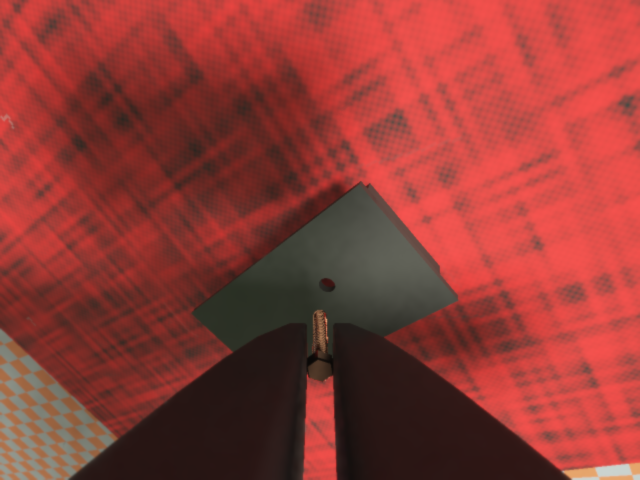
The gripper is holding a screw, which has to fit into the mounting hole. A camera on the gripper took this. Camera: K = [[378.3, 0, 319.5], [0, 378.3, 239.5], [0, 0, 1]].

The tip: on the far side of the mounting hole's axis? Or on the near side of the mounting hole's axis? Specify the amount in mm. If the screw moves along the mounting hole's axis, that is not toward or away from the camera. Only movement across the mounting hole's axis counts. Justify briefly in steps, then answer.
Tip at (320, 315), mounting hole at (327, 285)
Gap along the axis ≈ 8.5 mm
Pushed straight in, it lands at (328, 293)
Its miss has a component of 7.0 px to the far side
Scale that way ≈ 3.25 px/mm
Offset = 7.0 / 3.25 = 2.2 mm
Answer: 2.2 mm to the far side

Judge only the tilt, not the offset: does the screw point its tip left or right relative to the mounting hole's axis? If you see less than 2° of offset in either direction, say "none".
left

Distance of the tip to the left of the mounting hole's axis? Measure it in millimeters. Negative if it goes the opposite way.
-1.0

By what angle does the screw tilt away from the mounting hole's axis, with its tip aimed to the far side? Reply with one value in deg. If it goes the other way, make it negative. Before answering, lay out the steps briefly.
Tip at (320, 315)
10 mm back along its center line: (320, 340)
If it were straight, that would be at (308, 346)
The difference has a component of 8.5 px to the near side
At about 3.54 px/mm, that's 8.5 / 3.54 = 2.4 mm
Its rear end leans asin(2.4 / 10) = 14° that way, so its tip points to the far side
Answer: 14
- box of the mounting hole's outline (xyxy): [318, 278, 335, 292]
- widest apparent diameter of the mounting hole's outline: 17 px
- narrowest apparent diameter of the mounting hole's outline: 13 px
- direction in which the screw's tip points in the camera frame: [0.00, -0.32, 0.95]
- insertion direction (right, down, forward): [0.24, -0.47, 0.85]
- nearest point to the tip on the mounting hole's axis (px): (318, 306)
